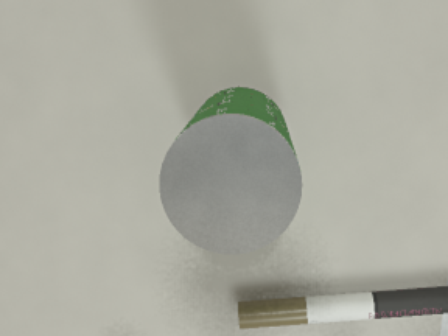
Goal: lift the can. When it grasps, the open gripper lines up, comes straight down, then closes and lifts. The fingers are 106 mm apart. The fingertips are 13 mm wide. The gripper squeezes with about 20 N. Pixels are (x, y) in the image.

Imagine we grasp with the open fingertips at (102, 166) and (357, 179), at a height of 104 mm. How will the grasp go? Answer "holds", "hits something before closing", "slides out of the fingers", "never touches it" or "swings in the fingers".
holds
